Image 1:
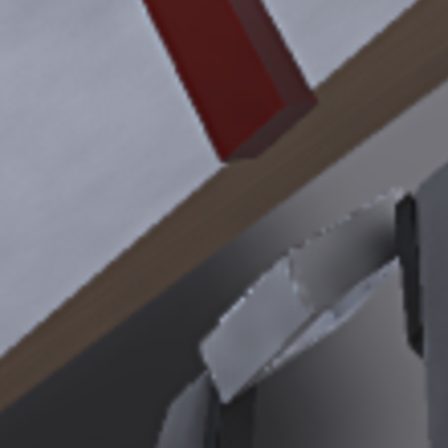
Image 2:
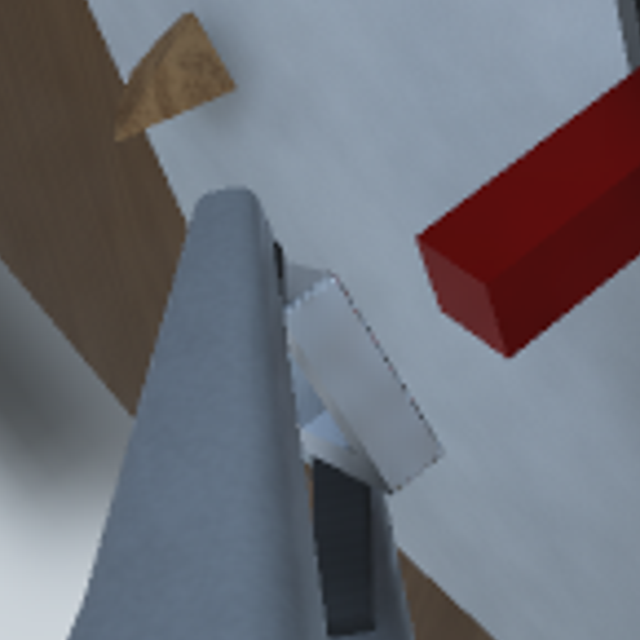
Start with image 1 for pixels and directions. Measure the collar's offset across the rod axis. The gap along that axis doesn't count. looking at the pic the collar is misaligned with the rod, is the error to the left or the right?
to the left
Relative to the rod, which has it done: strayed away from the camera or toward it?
away
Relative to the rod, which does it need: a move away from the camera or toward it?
toward
